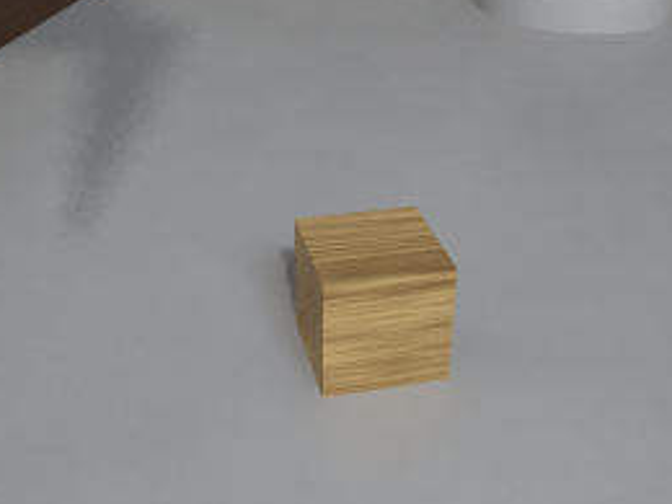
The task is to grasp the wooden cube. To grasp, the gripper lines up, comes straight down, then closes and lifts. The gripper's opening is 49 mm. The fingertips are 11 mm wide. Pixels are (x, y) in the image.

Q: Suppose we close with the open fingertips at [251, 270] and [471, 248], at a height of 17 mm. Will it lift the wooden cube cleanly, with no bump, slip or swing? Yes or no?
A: Yes
